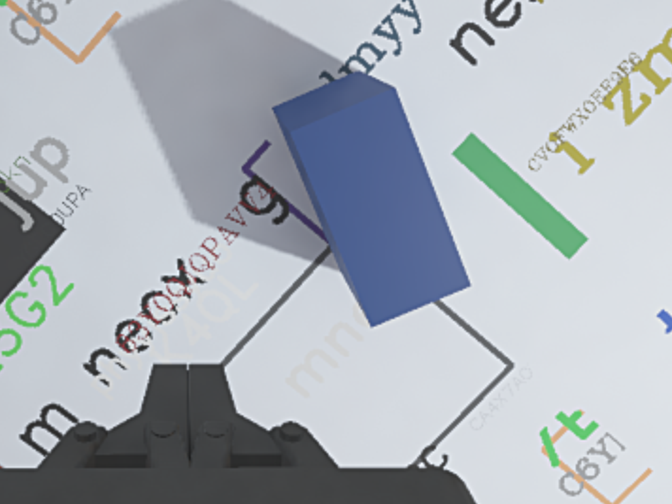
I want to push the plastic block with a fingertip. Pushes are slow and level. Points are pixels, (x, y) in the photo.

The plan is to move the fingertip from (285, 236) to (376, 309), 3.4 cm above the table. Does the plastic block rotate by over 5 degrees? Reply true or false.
true
